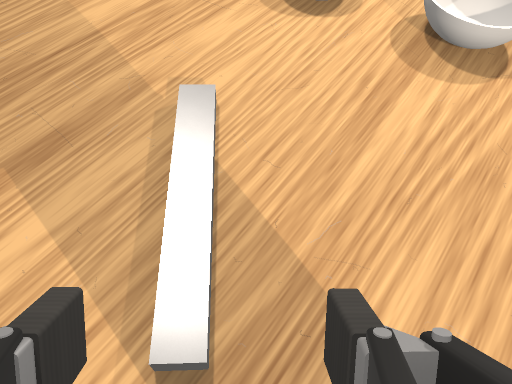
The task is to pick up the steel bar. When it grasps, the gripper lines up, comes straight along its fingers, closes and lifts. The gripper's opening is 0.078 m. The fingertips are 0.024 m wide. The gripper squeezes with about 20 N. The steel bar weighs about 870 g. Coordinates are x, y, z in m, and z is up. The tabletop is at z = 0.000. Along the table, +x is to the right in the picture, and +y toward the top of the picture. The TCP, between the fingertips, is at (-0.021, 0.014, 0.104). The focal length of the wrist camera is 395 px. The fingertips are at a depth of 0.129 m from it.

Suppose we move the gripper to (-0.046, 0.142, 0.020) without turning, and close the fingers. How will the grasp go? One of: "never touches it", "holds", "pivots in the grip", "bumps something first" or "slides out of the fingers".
holds

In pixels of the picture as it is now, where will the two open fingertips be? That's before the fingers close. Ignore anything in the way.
(133, 171) and (248, 173)

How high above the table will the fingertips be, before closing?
0.020 m
